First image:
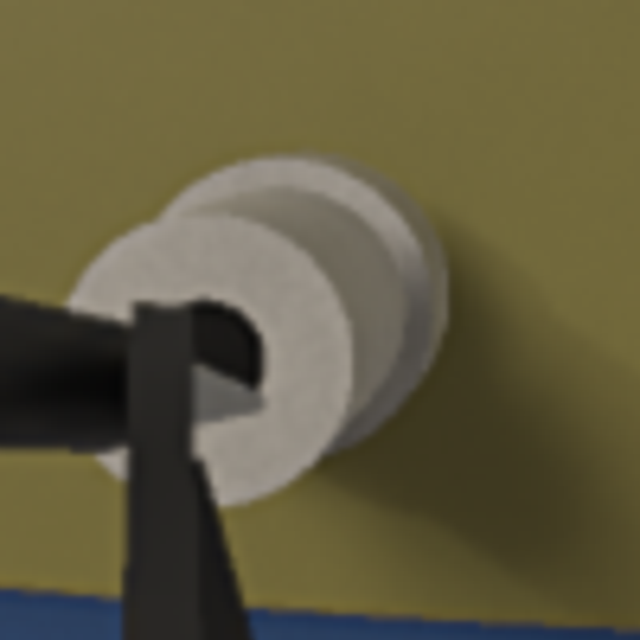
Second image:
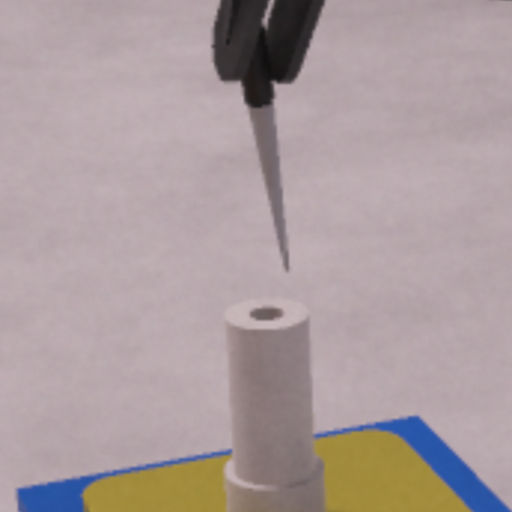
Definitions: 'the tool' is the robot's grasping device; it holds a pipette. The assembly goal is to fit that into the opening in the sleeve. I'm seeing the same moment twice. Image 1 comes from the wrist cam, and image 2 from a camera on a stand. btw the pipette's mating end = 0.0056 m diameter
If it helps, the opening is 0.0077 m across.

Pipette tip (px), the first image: (257, 403)
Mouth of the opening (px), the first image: (204, 360)
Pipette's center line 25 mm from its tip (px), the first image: (157, 392)
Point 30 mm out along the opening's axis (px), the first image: (115, 418)
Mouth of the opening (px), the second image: (266, 313)
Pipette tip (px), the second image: (287, 270)
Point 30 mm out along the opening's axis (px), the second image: (260, 177)
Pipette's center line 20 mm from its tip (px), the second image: (272, 178)
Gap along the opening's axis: 9.3 mm
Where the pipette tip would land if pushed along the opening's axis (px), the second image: (289, 312)
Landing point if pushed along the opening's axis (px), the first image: (278, 386)
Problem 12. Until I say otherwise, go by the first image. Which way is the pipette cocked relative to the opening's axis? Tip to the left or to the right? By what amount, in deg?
4° right
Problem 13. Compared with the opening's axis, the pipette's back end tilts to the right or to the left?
Left
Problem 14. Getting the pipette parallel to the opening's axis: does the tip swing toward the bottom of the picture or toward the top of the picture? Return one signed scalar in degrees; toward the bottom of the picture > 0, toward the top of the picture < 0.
-8
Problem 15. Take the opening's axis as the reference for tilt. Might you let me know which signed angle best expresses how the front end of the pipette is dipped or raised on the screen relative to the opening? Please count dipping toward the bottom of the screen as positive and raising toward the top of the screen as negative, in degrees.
+8°
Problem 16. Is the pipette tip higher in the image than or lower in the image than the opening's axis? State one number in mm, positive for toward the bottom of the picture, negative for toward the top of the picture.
1.5
